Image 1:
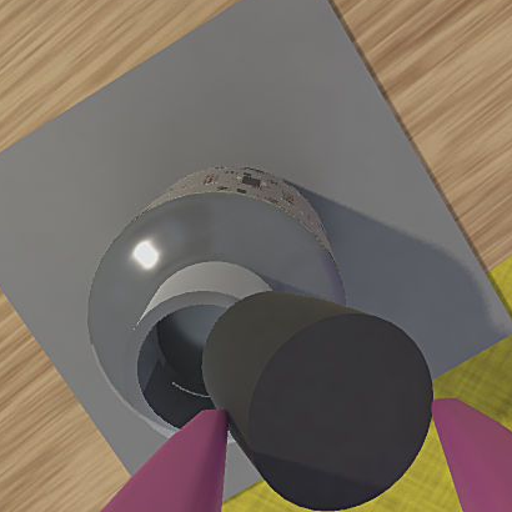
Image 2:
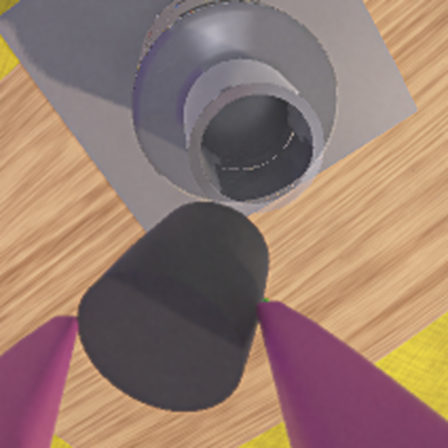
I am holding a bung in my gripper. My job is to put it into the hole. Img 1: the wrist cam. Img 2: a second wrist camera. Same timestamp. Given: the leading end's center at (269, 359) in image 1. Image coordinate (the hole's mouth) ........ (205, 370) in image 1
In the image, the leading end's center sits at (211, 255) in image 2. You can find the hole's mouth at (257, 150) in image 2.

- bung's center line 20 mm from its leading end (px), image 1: (306, 386)
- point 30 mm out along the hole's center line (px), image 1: (194, 413)
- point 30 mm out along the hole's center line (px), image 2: (276, 191)
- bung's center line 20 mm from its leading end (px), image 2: (184, 300)
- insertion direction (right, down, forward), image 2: [0.00, -0.34, 0.94]
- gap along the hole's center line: 35.5 mm
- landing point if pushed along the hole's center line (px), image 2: (202, 196)
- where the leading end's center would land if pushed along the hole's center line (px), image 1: (270, 316)

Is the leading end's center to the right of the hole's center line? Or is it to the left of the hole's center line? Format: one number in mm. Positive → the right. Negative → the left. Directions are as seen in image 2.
-19.6

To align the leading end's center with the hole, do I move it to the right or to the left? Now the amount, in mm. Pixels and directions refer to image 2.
19.6 mm right

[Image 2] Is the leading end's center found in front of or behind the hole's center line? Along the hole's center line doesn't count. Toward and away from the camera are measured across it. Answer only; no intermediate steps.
behind

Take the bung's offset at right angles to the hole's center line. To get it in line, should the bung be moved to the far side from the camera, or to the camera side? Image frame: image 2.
To the camera side, 9.0 mm.

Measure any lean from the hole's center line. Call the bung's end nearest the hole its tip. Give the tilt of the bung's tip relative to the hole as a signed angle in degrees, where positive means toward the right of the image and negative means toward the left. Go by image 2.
+21°
